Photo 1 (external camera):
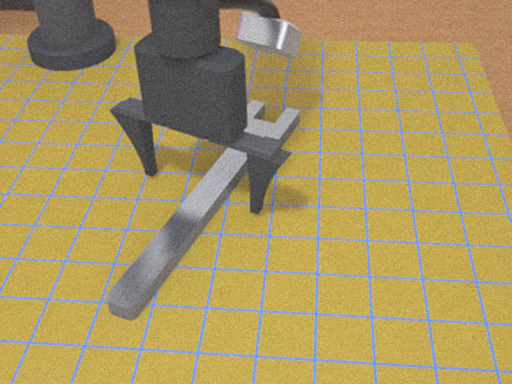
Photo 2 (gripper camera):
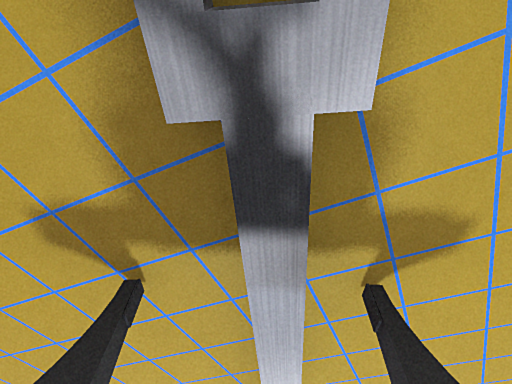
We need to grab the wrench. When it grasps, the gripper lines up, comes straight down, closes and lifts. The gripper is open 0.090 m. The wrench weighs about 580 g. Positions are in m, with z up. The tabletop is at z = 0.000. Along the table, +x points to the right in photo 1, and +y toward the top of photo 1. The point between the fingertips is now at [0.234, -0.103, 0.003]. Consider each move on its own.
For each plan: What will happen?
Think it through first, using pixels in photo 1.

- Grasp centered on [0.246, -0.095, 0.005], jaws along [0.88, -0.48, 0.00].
Open fingertips: [169, 166] and [269, 199]
Their height above the table: 0.005 m
Way in: clear.
The fingers overlap it by 0.007 m from their tips.
Width at the pads: 0.021 m
Once gripped, the pads press on it about 5° from head-on.
Weight: about 580 g
Center of mass: [218, 184], 0.003 m horizontally from the middle of where it's gripped
The pads can hold that.
Answer: It's held firmly, and lifts cleanly.

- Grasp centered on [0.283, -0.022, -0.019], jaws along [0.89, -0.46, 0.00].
Open fingertips: [221, 139] and [312, 164]
Their height above the table: -0.019 m
Way in: a finger hits the table at [316, 145].
Answer: A finger hits the table on the way in.

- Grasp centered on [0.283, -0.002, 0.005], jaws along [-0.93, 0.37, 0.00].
Open fingertips: [217, 107] and [312, 125]
Their height above the table: 0.005 m
Way in: clear.
The fingers overlap it by 0.007 m from their tips.
Width at the pads: 0.046 m
Once gripped, the pads press on it head-on.
Weight: about 580 g
Center of mass: [218, 184], 0.103 m horizontally from the middle of where it's gripped
That's more twist than the pads can resist.
Answer: It swings in the fingers, since they grip too far from its center of mass.

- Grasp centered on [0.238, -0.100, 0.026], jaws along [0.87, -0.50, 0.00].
Open fingertips: [157, 148] and [257, 182]
Their height above the table: 0.026 m
Way in: clear.
Between the pads: nothing. They close 0.013 m short of it.
Answer: The fingers miss it, and close on air.

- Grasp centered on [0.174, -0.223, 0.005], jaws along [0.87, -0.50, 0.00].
Open fingertips: [41, 287] and [152, 340]
Their height above the table: 0.005 m
Way in: clear.
Between the pads: nothing. They close 0.003 m to the side of it.
Answer: The fingers miss it, and close on air.

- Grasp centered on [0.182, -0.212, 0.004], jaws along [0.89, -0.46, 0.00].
Open fingertips: [54, 276] and [168, 323]
Their height above the table: 0.004 m
Way in: clear.
The fingers overlap it by 0.008 m from their tips.
Width at the pads: 0.020 m
Once gripped, the pads press on it head-on.
Weight: about 580 g
Center of mass: [218, 184], 0.131 m horizontally from the middle of where it's gripped
That's more twist than the pads can resist.
Answer: It swings in the fingers, since they grip too far from its center of mass.

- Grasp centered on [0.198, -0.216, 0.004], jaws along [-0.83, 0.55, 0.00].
Open fingertips: [83, 276] and [189, 335]
Their height above the table: 0.004 m
Way in: clear.
The fingers overlap it by 0.009 m from their tips.
Width at the pads: 0.022 m
Once gripped, the pads press on it about 5° from head-on.
Weight: about 580 g
Center of mass: [218, 184], 0.126 m horizontally from the middle of where it's gripped
That's more twist than the pads can resist.
Answer: It swings in the fingers, since they grip too far from its center of mass.
